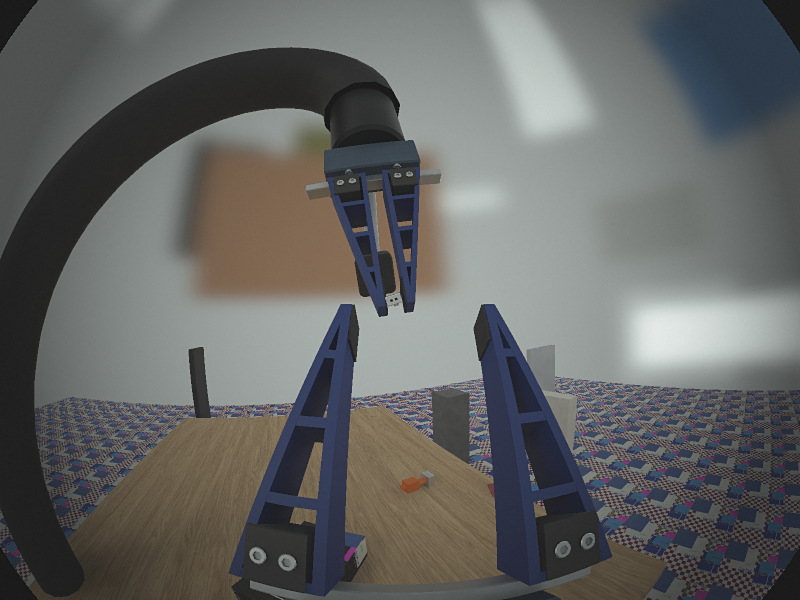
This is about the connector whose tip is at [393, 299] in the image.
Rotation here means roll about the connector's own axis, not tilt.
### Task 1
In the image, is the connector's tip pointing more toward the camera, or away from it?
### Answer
toward

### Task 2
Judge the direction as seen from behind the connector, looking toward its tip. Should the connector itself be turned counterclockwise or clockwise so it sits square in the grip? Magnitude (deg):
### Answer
10.2 deg counterclockwise

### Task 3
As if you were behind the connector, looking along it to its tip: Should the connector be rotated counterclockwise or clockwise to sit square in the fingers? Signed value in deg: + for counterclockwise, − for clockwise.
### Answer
10.2

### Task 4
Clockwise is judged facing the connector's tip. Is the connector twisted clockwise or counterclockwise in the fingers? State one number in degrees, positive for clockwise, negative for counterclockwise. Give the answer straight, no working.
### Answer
-10.2
